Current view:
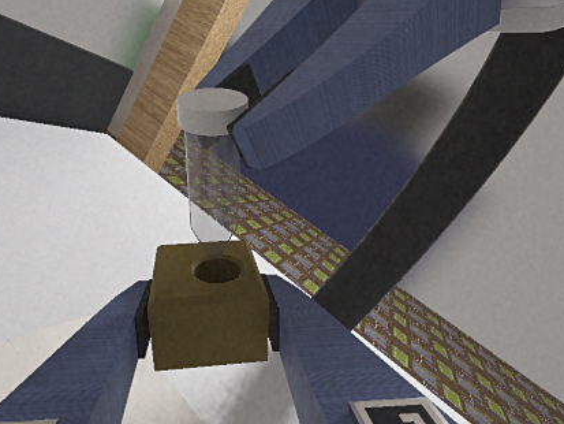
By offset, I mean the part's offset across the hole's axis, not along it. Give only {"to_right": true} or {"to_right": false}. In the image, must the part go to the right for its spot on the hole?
{"to_right": true}
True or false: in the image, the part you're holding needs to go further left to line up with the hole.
False
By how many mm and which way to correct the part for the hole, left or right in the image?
1 mm right
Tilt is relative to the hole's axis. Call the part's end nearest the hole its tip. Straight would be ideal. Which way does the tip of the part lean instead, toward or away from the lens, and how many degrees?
Away from the lens, 13°
